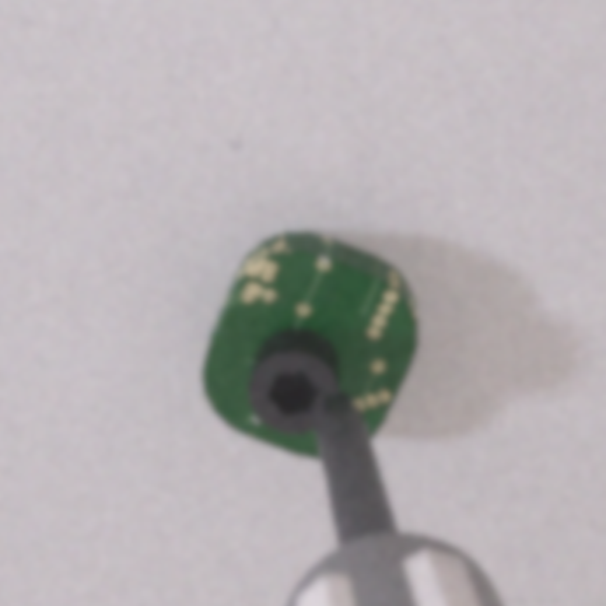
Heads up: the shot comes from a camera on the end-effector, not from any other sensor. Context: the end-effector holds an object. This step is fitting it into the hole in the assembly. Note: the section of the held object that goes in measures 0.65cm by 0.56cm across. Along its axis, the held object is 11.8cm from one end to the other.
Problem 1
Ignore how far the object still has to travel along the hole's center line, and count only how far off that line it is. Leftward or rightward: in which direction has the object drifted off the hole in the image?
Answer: Rightward
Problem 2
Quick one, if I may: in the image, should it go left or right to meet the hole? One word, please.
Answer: left
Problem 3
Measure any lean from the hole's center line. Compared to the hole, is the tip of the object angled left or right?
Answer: Left.
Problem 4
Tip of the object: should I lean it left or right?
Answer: Right.
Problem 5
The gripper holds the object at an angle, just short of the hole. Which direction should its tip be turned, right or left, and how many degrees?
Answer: Right, 5 degrees
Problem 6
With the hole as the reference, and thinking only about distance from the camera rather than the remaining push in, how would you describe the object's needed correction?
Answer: Further from the camera
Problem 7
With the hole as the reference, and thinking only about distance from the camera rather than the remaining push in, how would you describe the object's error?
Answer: Closer to the camera than the target
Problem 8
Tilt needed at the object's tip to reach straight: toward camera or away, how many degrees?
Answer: Toward, 10°
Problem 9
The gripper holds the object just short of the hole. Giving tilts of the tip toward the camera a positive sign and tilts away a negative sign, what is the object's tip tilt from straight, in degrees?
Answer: -10°
